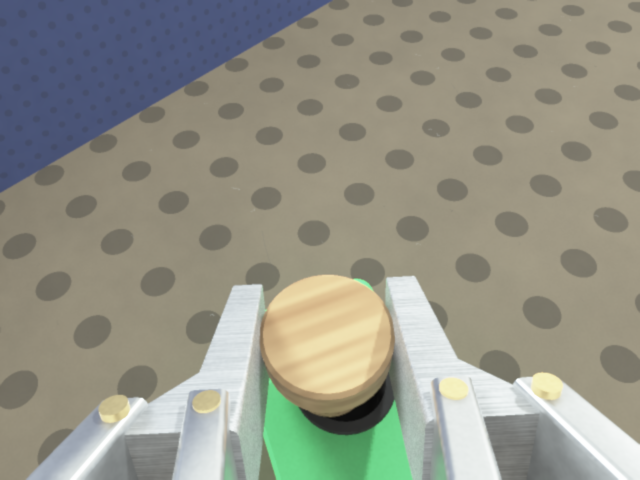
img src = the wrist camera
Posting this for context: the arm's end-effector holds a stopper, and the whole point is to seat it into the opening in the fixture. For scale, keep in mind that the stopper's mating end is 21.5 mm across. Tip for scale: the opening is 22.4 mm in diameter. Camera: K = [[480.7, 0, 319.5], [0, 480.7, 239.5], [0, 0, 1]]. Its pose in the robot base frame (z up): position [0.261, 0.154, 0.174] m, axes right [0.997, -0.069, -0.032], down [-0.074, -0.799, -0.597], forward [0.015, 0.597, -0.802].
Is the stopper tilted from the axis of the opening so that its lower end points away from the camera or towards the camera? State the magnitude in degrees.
0 degrees

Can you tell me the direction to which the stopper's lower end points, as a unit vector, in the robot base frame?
[0.00, 0.00, -1.00]

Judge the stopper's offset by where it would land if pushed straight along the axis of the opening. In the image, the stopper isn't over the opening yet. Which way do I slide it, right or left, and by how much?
Right, 4.1 mm

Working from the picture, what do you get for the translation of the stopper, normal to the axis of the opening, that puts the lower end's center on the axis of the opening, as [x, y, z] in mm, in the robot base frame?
[4.1, -0.2, 0.0]

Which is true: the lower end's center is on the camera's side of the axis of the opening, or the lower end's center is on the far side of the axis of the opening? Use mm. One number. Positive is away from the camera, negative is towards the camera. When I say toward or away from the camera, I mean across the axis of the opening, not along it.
-0.2

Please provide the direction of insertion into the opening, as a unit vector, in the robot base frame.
[0.00, 0.00, -1.00]

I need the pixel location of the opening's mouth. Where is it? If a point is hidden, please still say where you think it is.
(344, 379)

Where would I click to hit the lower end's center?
(329, 377)

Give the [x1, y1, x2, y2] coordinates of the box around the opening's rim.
[303, 340, 386, 421]

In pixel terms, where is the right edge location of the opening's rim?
(385, 379)

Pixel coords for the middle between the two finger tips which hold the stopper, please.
(326, 321)

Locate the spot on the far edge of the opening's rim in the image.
(343, 340)

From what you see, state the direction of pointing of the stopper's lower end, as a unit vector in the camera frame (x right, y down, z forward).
[0.03, 0.60, 0.80]

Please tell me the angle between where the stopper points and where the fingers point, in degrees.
63 degrees

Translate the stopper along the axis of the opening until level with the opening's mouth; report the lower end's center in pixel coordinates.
(329, 379)
